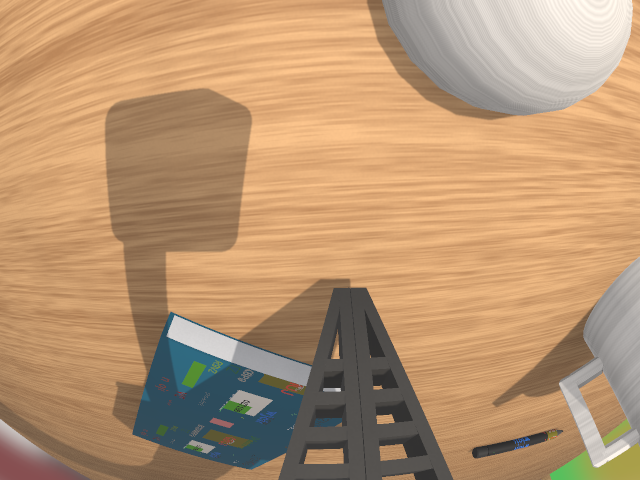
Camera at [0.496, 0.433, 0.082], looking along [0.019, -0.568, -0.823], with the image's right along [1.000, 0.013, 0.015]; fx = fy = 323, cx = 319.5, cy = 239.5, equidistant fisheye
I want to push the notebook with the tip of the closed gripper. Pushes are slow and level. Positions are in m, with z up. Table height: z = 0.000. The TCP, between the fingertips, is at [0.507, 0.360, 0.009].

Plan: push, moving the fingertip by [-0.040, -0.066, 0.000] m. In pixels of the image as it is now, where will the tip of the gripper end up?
[254, 393]

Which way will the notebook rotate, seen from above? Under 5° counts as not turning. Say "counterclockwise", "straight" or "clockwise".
straight
